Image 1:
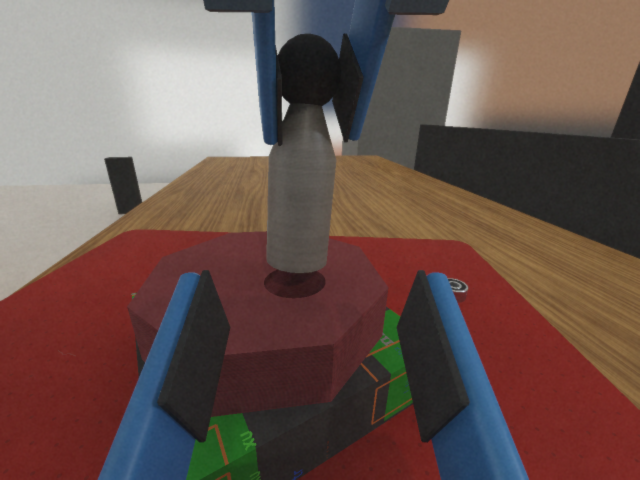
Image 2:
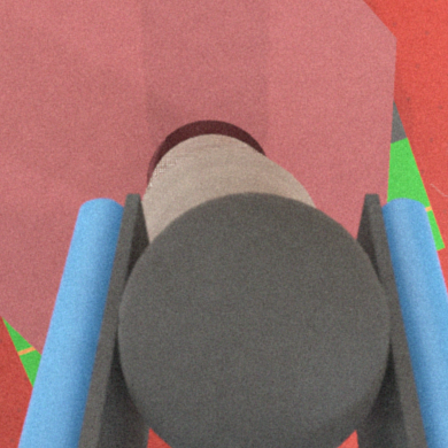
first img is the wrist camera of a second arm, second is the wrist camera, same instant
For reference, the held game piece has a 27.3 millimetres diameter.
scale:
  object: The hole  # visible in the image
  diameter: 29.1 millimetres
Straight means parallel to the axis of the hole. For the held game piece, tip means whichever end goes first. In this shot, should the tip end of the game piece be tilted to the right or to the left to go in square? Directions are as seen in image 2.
It should be tilted to the right.
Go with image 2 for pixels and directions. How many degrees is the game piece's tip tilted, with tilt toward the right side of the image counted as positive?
-4°
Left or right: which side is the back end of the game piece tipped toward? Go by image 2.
Right
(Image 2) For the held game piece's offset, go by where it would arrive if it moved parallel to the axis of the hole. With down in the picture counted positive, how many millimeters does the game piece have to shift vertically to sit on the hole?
-1 mm
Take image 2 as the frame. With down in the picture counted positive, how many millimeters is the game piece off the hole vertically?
1 mm
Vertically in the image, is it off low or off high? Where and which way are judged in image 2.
Low
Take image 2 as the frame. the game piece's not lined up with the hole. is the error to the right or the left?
to the right
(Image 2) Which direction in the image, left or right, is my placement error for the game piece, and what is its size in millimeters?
Right, 1 mm
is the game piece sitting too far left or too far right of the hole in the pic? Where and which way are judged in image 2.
too far right
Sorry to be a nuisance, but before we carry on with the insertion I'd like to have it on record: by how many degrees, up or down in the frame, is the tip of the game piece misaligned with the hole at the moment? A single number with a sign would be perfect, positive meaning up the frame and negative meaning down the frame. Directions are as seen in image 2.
-2°
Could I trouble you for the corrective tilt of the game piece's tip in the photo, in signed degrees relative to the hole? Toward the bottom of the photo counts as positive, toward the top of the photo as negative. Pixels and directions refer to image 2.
-2°
